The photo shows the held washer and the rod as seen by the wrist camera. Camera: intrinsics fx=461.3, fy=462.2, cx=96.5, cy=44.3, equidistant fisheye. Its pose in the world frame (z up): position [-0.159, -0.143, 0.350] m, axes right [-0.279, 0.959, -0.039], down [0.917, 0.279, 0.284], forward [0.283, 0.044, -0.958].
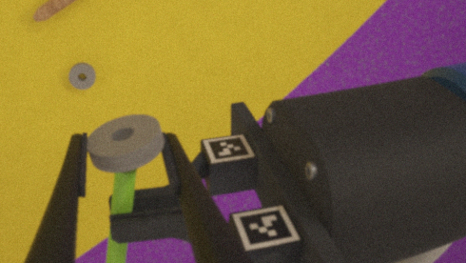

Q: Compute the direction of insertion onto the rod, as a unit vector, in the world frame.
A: [0.97, 0.23, -0.03]
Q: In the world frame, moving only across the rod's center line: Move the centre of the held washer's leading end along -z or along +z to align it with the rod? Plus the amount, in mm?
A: 0.1 mm -z
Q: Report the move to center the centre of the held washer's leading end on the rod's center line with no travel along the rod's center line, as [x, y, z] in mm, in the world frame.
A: [0.0, 0.0, -0.1]
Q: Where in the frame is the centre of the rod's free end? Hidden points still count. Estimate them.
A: (125, 167)
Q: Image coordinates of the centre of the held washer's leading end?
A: (127, 150)
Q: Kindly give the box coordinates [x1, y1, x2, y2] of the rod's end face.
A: [114, 161, 136, 173]
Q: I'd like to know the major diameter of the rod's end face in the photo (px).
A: 22
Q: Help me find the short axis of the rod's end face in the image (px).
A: 12
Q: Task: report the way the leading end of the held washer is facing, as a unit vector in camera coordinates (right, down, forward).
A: [0.29, 0.91, 0.29]
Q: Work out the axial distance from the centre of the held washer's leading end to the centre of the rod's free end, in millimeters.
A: 6.0
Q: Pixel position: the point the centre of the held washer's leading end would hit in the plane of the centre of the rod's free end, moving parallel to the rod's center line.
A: (126, 168)
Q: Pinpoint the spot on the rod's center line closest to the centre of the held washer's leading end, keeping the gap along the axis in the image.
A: (127, 150)
